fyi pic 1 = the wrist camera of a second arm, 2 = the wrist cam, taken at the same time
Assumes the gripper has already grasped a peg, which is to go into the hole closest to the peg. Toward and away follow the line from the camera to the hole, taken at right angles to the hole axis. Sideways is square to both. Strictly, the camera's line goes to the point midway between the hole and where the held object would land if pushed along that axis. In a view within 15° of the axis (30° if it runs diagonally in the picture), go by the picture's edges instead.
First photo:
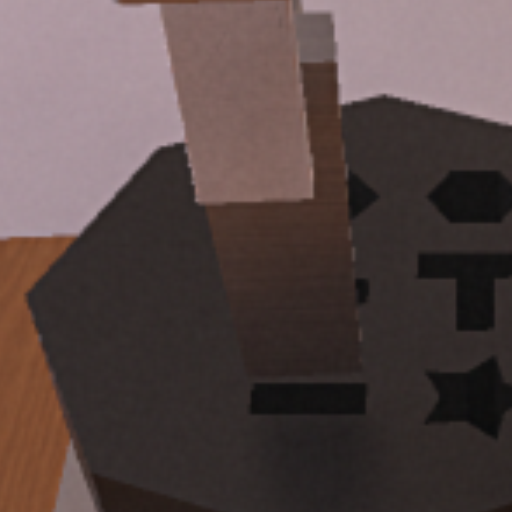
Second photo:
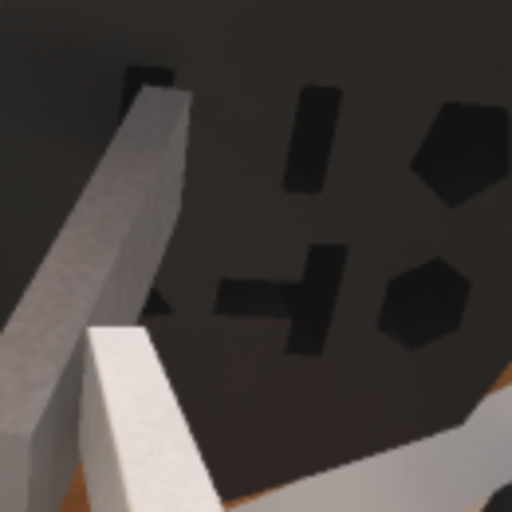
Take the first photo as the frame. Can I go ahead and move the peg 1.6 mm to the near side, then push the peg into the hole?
No. Swing the peg's rear end 21° to the far side, pivoting on its tip. Roll it 4° clockwise, as seen from its rear end. Then make that move, and push it straight in.
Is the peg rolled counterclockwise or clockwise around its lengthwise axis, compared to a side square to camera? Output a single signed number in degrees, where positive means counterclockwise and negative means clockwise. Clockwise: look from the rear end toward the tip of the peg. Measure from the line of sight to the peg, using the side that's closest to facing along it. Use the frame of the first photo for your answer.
-6
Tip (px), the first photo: [304, 356]
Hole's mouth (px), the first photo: [308, 398]
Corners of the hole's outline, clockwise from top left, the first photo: [252, 383], [367, 382], [365, 413], [248, 415]
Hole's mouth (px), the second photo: [142, 127]
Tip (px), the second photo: [162, 149]
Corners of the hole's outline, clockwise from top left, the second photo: [126, 64], [175, 68], [156, 188], [108, 185]
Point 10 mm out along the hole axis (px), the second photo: [153, 153]
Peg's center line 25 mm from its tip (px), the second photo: [128, 223]
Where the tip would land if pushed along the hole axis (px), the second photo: [152, 128]
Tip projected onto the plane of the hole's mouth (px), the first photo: [309, 391]
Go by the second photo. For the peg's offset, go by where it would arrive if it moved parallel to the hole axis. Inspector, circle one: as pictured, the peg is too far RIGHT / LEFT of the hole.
Right
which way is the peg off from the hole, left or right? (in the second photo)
right
